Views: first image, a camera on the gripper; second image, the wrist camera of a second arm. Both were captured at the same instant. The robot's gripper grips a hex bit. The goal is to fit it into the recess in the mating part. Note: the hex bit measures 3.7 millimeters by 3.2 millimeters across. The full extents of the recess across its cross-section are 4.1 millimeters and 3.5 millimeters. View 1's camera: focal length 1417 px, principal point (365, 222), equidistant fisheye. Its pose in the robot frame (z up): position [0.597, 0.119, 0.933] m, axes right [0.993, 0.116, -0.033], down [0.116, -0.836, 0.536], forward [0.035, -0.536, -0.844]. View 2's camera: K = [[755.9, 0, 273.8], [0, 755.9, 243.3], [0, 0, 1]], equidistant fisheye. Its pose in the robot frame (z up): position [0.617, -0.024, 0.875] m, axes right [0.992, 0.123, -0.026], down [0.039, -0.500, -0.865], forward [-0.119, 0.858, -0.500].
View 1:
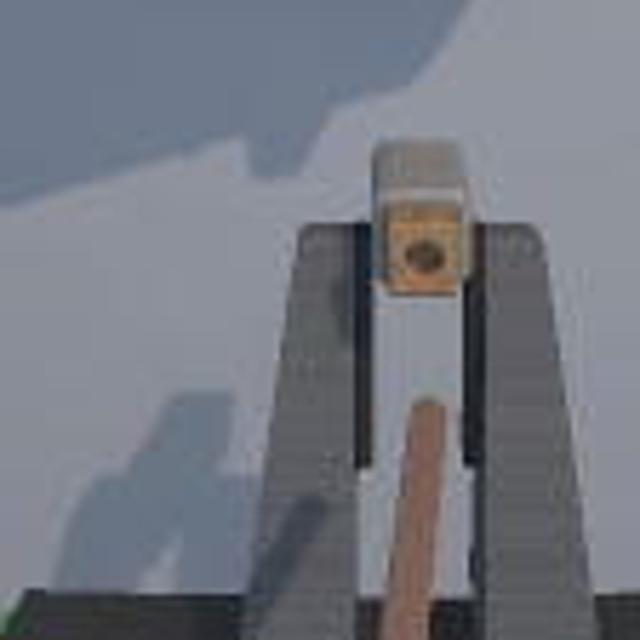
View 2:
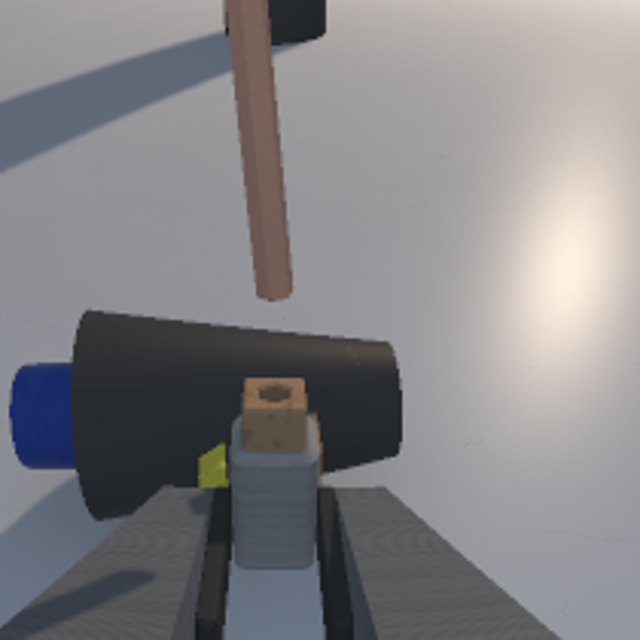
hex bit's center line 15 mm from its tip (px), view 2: (260, 144)
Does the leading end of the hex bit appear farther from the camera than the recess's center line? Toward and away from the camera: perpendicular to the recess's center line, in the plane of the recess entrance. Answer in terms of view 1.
yes
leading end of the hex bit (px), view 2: (275, 294)
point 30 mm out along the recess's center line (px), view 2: (274, 133)
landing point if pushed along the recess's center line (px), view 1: (424, 338)
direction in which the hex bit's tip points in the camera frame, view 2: [0.09, 0.92, 0.37]
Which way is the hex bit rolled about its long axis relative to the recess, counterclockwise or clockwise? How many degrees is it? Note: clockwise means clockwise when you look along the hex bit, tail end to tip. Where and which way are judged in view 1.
Unclear from this view: somewhere between 39° clockwise and 1° clockwise. I'd look again from closer, or from another side.
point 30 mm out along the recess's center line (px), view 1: (435, 403)
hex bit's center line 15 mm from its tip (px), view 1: (418, 506)
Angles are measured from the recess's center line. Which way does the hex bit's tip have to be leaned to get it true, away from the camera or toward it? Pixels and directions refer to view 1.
Away
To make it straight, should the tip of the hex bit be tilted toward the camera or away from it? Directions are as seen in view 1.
The tip should be tilted 3° away from the camera.
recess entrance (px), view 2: (274, 392)
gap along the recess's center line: 15.7 mm
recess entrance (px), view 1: (423, 261)
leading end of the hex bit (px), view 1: (429, 411)
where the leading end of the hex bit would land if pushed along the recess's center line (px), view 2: (275, 431)
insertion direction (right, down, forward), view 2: [0.00, 0.95, 0.31]
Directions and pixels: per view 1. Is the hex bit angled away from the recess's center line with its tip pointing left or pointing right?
right
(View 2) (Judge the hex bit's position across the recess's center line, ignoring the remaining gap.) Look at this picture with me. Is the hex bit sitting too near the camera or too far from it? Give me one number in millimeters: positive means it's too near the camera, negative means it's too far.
+8.4 mm
